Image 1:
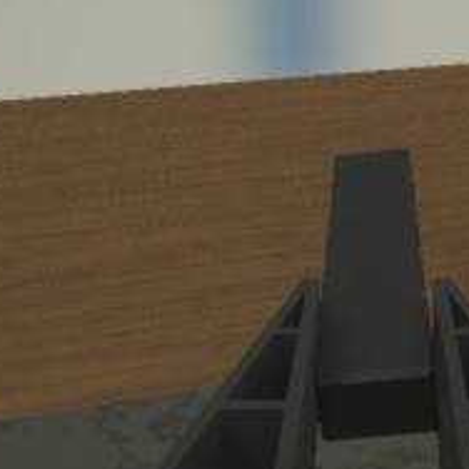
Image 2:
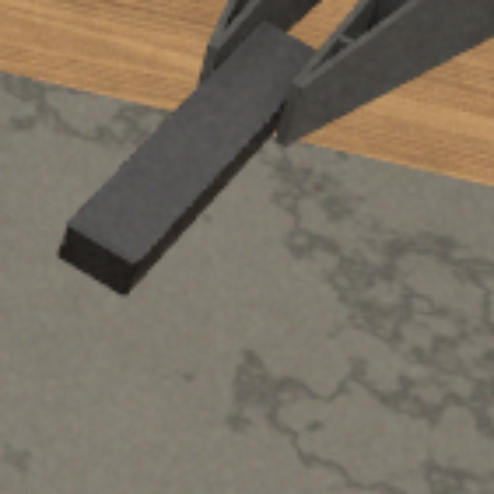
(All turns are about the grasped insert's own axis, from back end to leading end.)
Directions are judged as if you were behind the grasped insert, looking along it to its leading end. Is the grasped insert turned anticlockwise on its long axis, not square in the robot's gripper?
yes

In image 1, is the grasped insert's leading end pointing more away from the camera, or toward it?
away
